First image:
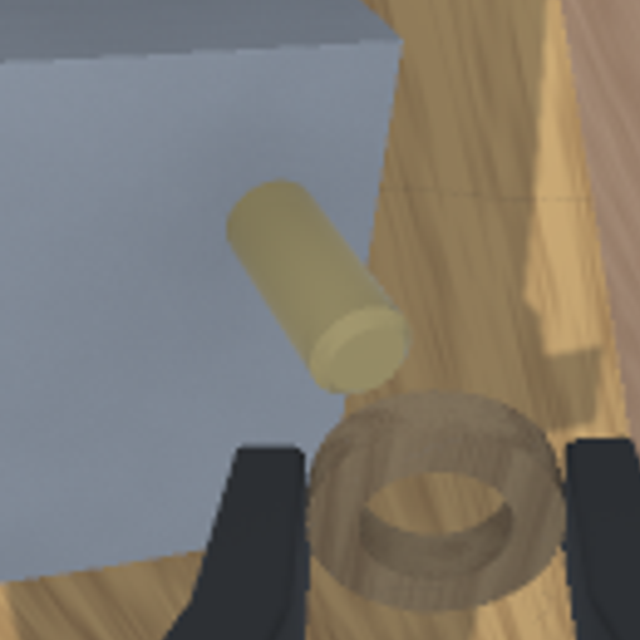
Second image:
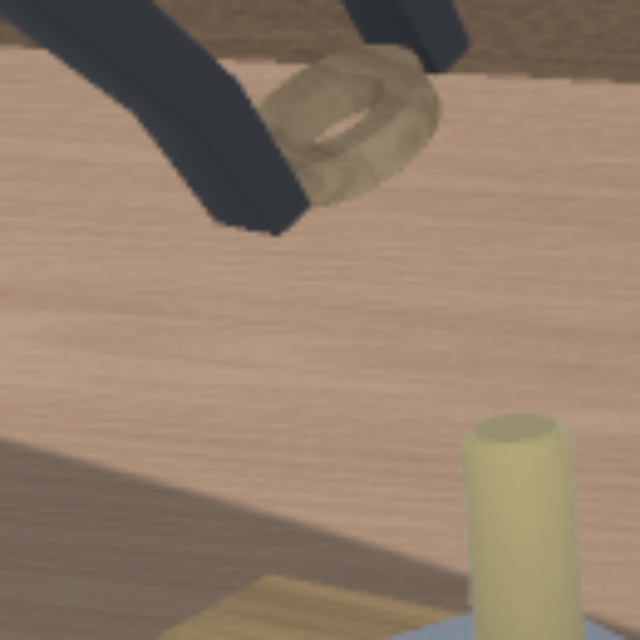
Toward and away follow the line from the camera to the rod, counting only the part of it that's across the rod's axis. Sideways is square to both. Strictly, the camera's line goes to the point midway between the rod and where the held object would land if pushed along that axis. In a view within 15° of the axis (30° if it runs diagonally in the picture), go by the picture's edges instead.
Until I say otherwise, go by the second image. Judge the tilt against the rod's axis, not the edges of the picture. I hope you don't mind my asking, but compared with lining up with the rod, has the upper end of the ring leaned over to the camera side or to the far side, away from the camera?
Camera side
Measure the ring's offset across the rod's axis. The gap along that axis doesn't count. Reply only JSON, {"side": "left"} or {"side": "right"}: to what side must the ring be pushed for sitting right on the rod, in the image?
{"side": "right"}
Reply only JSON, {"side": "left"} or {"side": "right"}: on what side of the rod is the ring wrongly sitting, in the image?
{"side": "left"}
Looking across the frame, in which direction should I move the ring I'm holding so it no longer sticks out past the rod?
To the right.
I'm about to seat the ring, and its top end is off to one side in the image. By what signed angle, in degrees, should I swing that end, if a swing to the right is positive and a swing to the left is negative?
22°
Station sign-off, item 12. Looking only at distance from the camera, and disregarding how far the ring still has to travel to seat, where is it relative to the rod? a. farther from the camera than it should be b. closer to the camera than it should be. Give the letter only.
a
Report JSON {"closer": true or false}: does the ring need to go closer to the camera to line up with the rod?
{"closer": true}
